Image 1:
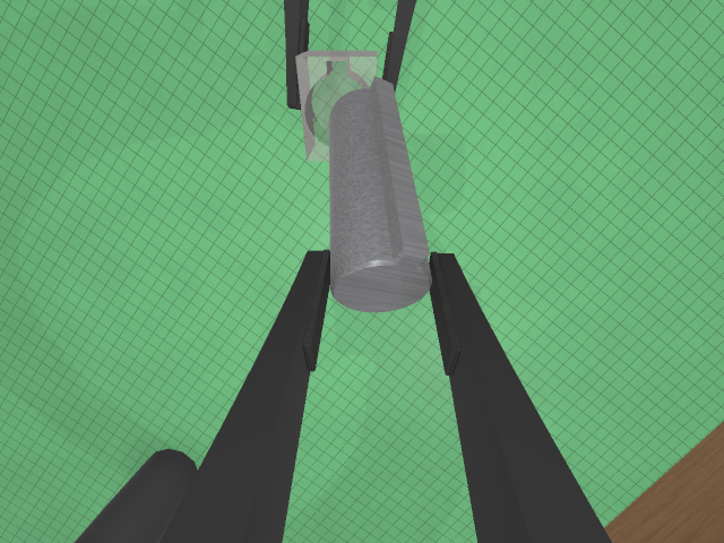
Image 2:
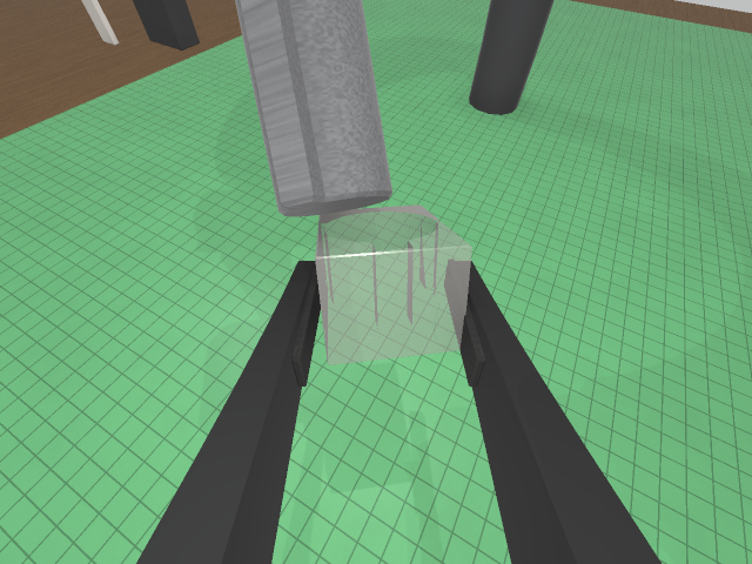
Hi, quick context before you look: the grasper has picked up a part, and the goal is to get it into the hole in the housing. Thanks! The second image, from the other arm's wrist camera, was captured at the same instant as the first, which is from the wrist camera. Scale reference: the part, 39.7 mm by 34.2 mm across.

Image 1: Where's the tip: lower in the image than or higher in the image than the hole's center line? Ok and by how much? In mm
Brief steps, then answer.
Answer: Tip at (363, 122), hole at (338, 114)
Gap along the axis ≈ 5.7 mm
Pushed straight in, it lands at (363, 119)
Its miss has a component of 4.8 px down in the image
Scale that way ≈ 2.11 px/mm
Offset = 4.8 / 2.11 = 2.3 mm
Answer: 2.3 mm lower
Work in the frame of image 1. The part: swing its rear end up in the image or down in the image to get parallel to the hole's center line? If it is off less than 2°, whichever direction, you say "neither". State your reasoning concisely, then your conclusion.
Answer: Tip at (363, 122)
50 mm back along its center line: (370, 192)
If it were straight, that would be at (358, 157)
The difference has a component of 37.5 px down in the image
At about 2.42 px/mm, that's 37.5 / 2.42 = 15.5 mm
Its rear end leans asin(15.5 / 50) = 18° that way, so its tip points up in the image
Answer: up
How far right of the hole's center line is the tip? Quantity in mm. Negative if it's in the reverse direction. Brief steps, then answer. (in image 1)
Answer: Tip at (363, 122), hole at (338, 114)
Gap along the axis ≈ 5.7 mm
Pushed straight in, it lands at (363, 119)
Its miss has a component of 24.8 px right
Scale that way ≈ 1.94 px/mm
Offset = 24.8 / 1.94 = 12.8 mm
Answer: +12.8
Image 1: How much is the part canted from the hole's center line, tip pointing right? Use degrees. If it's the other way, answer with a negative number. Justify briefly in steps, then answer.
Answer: Tip at (363, 122)
50 mm back along its center line: (370, 192)
If it were straight, that would be at (358, 157)
The difference has a component of 12.1 px right
At about 2.51 px/mm, that's 12.1 / 2.51 = 4.8 mm
Its rear end leans asin(4.8 / 50) = 6° that way, so its tip points left
Answer: -6
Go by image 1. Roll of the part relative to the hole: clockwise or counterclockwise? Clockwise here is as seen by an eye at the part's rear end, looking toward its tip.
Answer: clockwise
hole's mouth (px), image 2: (380, 224)
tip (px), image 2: (337, 207)
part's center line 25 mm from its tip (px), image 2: (321, 120)
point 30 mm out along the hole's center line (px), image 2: (377, 115)
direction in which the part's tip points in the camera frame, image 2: [0.17, 0.98, 0.13]
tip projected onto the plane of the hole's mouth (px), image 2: (338, 225)
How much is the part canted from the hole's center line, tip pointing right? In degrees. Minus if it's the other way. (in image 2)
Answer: +7
